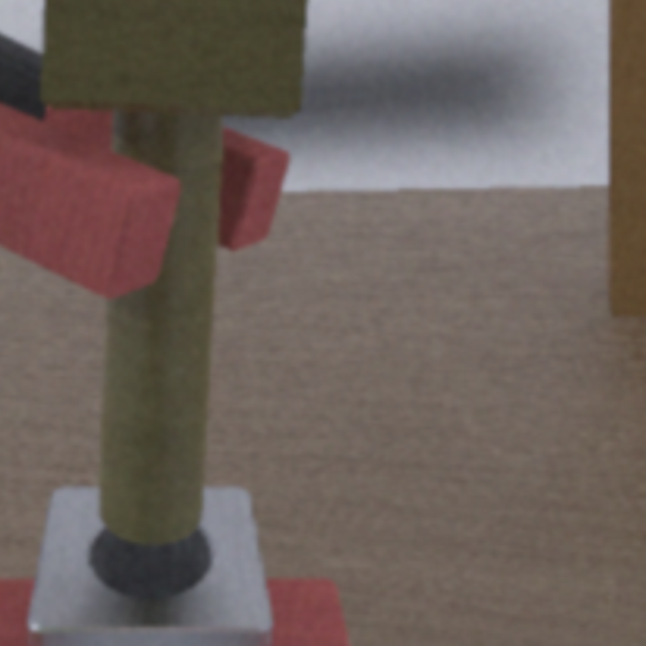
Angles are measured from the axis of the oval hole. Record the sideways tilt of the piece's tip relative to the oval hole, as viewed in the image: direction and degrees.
Left, 2°
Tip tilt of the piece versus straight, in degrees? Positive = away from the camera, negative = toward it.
-4°
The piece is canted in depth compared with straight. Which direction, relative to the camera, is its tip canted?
Toward the camera
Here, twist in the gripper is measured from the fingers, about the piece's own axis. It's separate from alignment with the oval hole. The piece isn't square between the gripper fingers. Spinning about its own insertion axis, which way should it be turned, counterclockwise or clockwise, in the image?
clockwise
